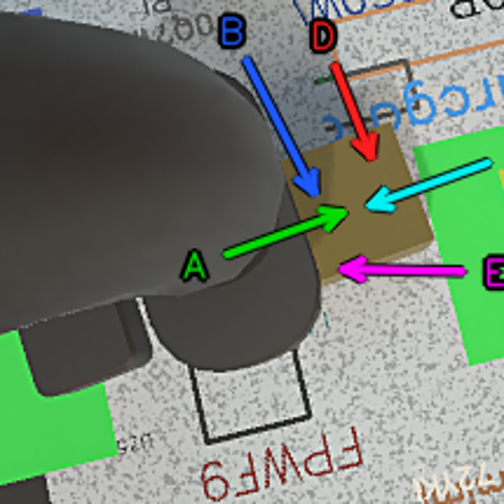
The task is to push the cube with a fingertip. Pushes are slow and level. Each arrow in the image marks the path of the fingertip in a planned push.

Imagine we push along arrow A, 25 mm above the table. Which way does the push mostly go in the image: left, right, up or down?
right

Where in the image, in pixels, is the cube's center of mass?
[353, 208]

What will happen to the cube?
It slides along with almost no turn.
